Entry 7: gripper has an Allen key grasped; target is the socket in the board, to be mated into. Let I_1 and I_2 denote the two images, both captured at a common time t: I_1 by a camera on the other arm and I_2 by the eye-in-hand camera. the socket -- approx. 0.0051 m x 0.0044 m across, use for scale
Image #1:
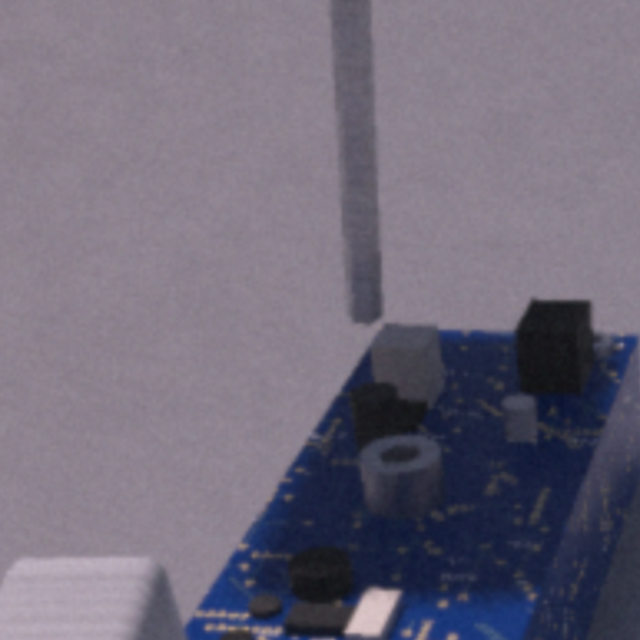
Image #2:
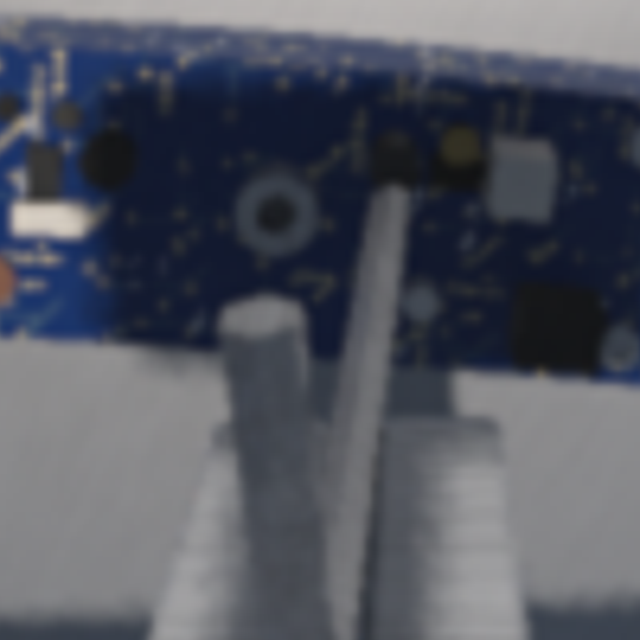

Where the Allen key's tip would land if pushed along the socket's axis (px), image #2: (389, 172)

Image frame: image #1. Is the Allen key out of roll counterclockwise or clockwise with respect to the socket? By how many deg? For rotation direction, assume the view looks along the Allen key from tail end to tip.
Hard to tell from this view: somewhere between 7° clockwise and 33° counterclockwise. I'd look again from closer, or from another side.
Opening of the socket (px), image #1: (399, 453)
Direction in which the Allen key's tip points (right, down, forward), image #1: [-0.07, 0.77, 0.63]

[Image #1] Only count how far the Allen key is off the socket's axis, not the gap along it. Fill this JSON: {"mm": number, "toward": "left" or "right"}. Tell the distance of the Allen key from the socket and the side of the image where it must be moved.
{"mm": 2, "toward": "right"}

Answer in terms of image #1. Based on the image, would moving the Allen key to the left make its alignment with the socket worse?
Yes

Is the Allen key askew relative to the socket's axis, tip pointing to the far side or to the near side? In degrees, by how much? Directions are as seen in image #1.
6° to the far side

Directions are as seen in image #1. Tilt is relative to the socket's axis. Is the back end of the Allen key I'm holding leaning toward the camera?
Yes.
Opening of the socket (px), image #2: (276, 215)
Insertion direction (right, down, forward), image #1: [0.03, 0.83, 0.56]
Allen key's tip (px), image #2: (391, 202)
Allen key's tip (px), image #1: (364, 317)
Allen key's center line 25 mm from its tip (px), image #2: (375, 309)
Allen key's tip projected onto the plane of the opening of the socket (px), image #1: (376, 404)

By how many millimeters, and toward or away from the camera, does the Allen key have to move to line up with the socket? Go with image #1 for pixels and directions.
14 mm toward the camera.

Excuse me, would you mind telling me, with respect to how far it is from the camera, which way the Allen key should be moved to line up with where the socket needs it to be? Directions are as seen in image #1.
Nearer the camera
